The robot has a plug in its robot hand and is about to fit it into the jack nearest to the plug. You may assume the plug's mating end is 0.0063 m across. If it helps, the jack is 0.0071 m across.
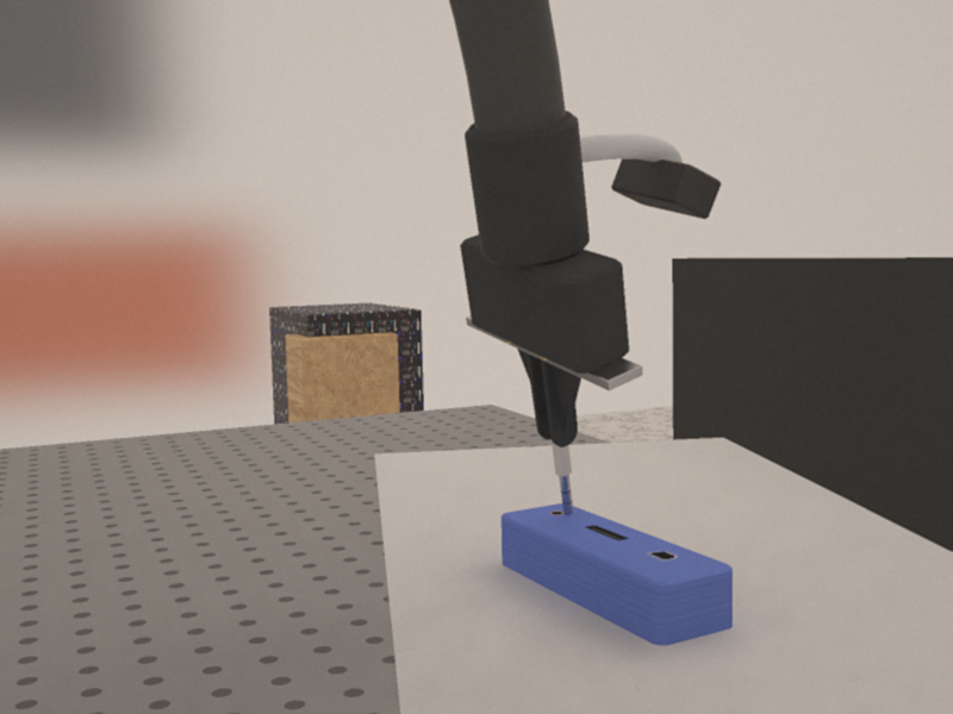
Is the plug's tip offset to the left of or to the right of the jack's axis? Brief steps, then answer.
Bottom at (568, 513), jack at (557, 513)
Gap along the axis ≈ 2.2 mm
Pushed straight in, it lands at (568, 517)
Its miss has a component of 11.6 px right
Scale that way ≈ 1.63 px/mm
Offset = 11.6 / 1.63 = 7.1 mm
Answer: right
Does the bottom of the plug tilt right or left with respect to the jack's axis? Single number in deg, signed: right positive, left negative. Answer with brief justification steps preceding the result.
Bottom at (568, 513)
30 mm back along its center line: (563, 471)
If it were straight, that would be at (567, 465)
The difference has a component of 4.5 px left
At about 1.67 px/mm, that's 4.5 / 1.67 = 2.7 mm
Its top leans asin(2.7 / 30) = 5° that way, so its bottom points right
Answer: 5
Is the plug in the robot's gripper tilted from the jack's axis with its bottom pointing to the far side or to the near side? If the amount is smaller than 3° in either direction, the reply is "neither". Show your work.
If it were straight, the plug would be seen about 75° from end-on
It's seen about 56° from end-on
Its top leans 75 - 56 = 19° to the near side, so its bottom points to the far side
Answer: far side
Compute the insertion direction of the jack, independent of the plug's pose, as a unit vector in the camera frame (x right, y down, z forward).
[0.02, 1.00, 0.09]
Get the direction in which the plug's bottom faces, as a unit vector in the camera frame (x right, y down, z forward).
[0.14, 0.90, 0.41]
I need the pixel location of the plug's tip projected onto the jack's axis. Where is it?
(556, 509)
